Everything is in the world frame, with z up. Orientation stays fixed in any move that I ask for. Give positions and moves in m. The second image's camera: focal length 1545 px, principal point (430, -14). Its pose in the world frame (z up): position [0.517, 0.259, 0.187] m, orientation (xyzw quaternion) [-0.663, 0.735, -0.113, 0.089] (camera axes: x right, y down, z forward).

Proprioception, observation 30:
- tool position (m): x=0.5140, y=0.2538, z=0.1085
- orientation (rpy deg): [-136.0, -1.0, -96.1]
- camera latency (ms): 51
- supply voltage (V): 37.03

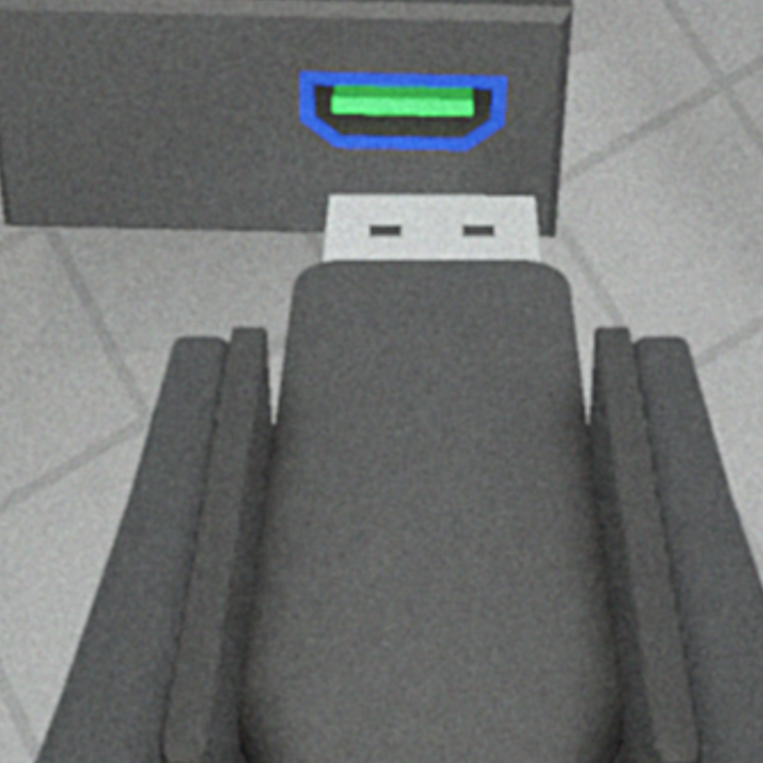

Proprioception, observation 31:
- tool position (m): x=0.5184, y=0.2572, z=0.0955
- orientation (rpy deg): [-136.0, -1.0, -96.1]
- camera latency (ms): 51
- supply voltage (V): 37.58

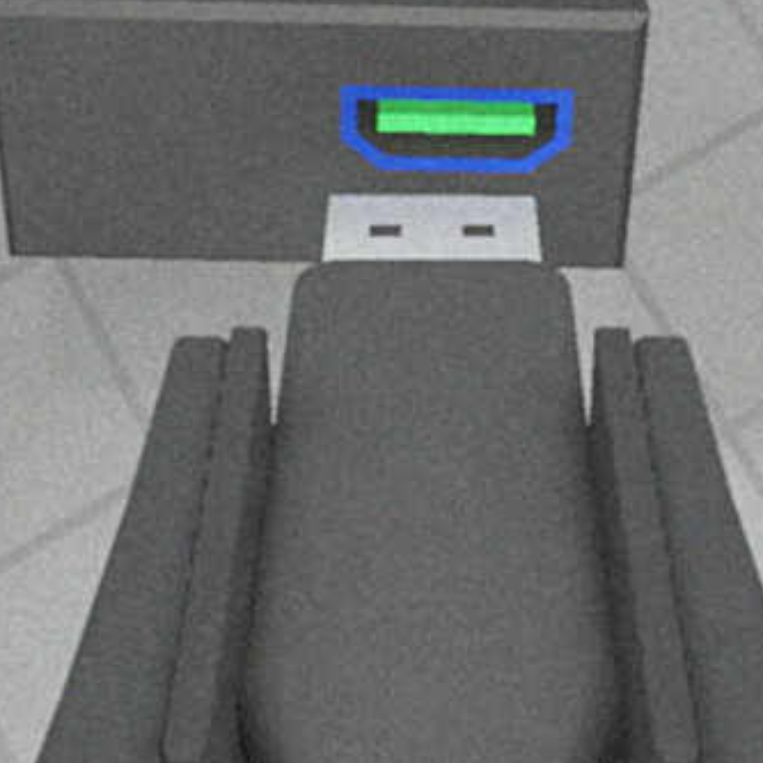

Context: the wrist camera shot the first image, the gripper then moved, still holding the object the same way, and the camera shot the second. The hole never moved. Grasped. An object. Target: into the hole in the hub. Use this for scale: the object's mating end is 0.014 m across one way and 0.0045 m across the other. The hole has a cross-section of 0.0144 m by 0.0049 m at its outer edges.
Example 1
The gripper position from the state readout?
x=0.5184, y=0.2572, z=0.0955

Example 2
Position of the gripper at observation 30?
x=0.5140, y=0.2538, z=0.1085
